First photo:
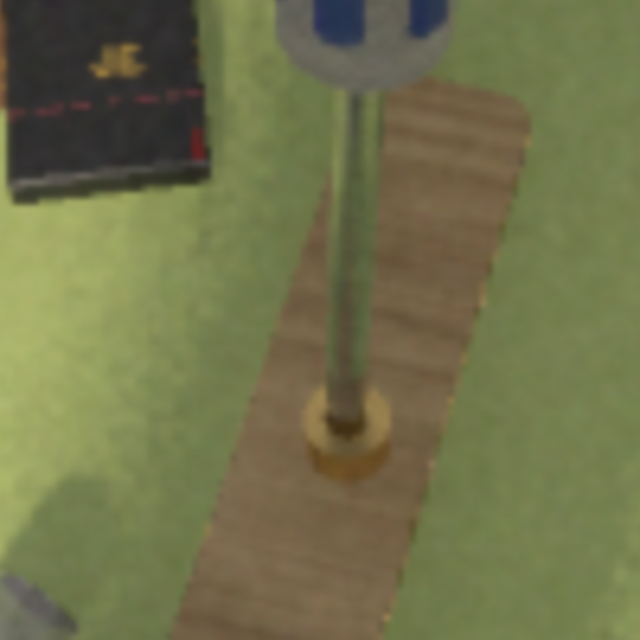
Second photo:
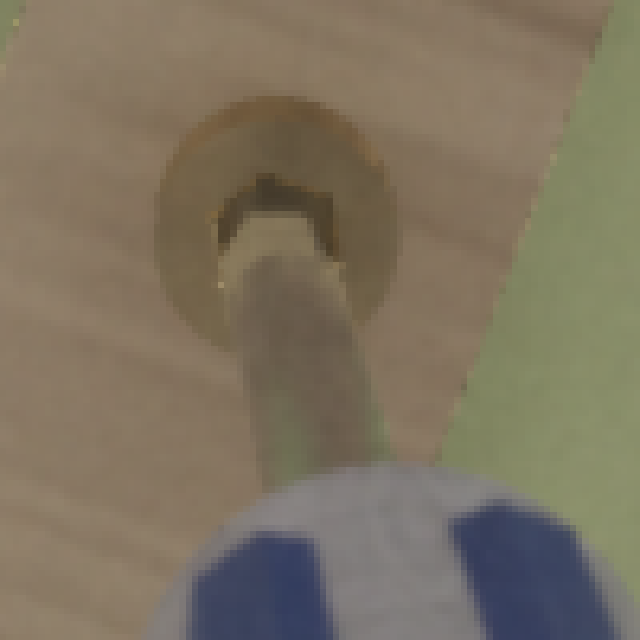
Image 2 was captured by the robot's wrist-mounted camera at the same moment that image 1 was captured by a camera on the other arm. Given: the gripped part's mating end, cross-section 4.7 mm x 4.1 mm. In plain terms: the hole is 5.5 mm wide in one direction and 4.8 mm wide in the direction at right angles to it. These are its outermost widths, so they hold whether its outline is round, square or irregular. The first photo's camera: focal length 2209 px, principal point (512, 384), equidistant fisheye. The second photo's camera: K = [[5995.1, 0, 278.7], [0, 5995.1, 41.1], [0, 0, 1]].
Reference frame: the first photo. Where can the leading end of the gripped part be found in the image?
(345, 403)
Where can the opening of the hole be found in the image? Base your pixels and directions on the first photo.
(347, 419)
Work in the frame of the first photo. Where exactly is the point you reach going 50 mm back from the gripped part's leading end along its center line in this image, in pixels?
(357, 160)
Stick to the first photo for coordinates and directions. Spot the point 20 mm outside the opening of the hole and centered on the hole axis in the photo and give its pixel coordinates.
(342, 333)
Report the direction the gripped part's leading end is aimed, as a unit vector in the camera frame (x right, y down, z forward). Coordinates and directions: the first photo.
[-0.09, 0.47, 0.88]
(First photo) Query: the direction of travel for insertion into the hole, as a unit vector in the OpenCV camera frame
[-0.04, 0.48, 0.88]
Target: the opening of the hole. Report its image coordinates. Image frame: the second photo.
(276, 241)
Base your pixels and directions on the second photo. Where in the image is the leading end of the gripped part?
(275, 262)
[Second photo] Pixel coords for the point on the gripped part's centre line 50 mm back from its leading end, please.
(349, 550)
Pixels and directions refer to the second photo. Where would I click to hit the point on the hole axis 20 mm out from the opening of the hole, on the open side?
(278, 331)
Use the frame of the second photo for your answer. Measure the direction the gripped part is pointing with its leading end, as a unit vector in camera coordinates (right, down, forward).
[-0.05, -0.15, 0.99]
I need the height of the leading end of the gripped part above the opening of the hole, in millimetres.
4.1 mm
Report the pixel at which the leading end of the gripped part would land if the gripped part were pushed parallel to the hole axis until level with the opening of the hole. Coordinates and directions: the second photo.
(275, 245)
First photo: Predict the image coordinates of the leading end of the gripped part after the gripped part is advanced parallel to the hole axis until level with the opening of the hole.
(346, 420)
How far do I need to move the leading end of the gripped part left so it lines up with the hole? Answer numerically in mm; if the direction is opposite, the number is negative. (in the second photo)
-0.1
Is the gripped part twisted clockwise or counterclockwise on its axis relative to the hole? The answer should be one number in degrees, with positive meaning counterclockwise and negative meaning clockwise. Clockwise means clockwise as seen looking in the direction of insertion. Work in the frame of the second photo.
+19.9
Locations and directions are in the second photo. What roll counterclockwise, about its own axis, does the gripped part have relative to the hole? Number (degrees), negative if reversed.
+19.9
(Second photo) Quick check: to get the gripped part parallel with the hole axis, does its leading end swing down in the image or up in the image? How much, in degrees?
Down, 0.7 degrees
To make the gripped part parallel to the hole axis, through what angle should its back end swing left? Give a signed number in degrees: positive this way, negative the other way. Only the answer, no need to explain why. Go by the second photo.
+2.5
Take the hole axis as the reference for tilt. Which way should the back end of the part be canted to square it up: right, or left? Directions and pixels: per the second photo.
It should be canted left.
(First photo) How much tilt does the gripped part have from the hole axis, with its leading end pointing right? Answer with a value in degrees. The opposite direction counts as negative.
-2.6
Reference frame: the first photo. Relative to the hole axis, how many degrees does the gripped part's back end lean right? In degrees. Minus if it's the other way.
+2.6
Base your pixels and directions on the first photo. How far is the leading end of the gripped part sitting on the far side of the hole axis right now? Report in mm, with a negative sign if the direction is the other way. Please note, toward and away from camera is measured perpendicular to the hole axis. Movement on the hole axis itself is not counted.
-0.2
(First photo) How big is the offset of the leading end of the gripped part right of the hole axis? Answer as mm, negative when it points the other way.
-0.1
